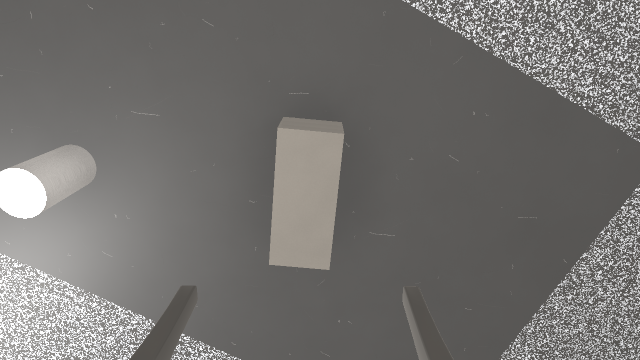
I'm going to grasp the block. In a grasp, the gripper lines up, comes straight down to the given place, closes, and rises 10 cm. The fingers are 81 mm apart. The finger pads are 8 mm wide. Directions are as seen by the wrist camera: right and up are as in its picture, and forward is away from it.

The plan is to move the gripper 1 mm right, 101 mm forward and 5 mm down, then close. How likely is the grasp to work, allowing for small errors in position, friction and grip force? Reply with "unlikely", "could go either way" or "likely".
could go either way
